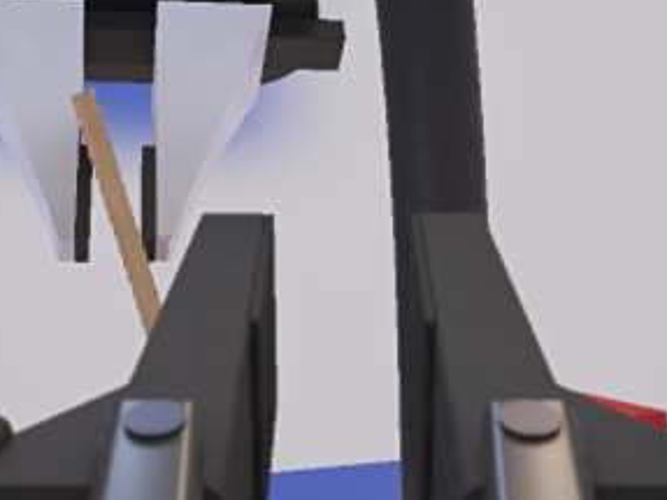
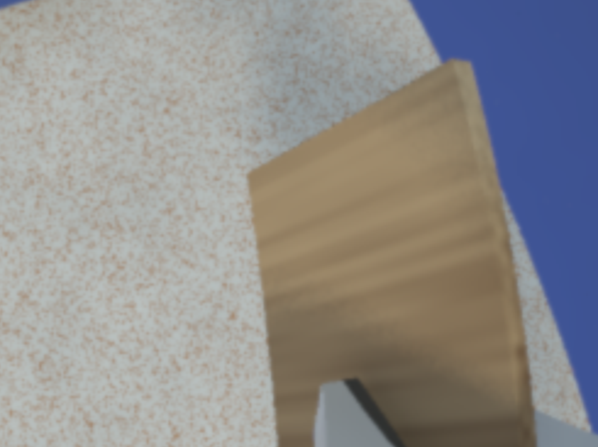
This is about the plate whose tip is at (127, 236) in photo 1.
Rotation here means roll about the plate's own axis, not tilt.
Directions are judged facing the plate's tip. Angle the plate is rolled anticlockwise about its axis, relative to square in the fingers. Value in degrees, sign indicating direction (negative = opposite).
18.6
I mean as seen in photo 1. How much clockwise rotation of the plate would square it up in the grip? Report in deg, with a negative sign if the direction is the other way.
18.6
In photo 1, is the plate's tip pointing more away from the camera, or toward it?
Toward
